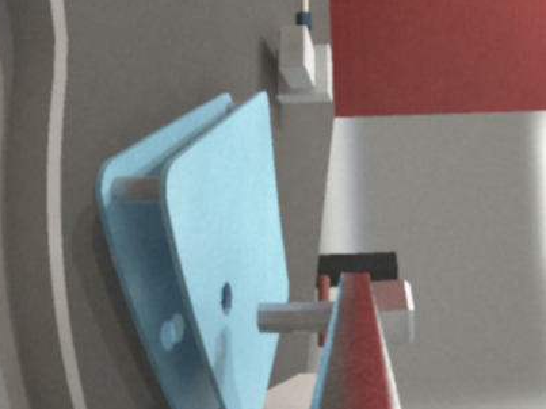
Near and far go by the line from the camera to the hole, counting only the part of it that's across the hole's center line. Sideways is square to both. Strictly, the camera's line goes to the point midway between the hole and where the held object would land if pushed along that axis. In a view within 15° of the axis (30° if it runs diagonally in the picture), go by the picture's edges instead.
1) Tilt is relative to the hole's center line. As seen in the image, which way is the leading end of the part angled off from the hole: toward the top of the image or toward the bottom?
bottom

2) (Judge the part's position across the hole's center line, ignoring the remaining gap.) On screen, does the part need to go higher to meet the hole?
Yes

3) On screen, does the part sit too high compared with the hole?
No
